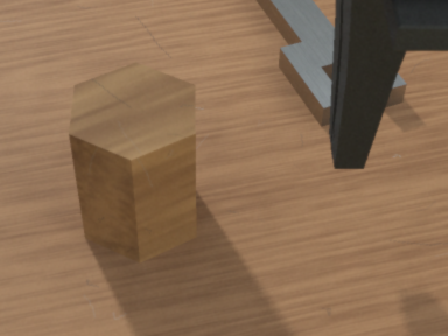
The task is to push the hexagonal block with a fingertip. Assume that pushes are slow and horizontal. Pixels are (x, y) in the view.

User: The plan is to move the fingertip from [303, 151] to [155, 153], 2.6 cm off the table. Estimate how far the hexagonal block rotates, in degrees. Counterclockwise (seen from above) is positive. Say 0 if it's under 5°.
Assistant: 0
